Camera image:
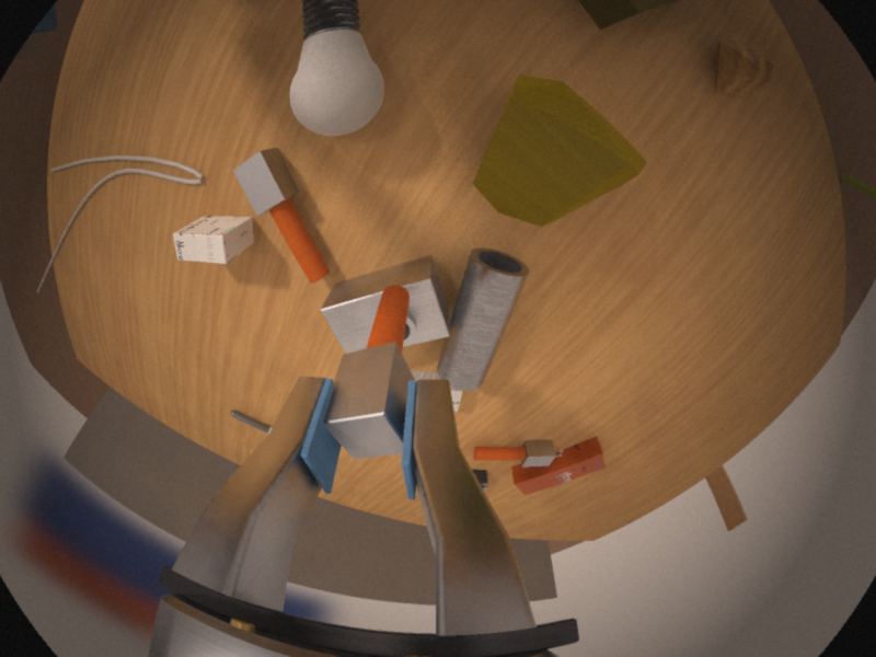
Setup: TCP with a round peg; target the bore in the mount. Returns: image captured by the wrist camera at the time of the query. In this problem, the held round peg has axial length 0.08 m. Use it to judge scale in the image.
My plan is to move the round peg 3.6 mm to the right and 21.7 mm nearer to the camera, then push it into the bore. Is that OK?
No. That move goes the wrong way. Shift the round peg 3.6 mm to the right and 21.7 mm further from the camera. Then guide it straight in.
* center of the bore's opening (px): [396, 330]
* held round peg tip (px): [395, 297]
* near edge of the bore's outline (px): [398, 319]
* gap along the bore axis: 2.8 mm
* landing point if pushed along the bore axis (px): [396, 294]
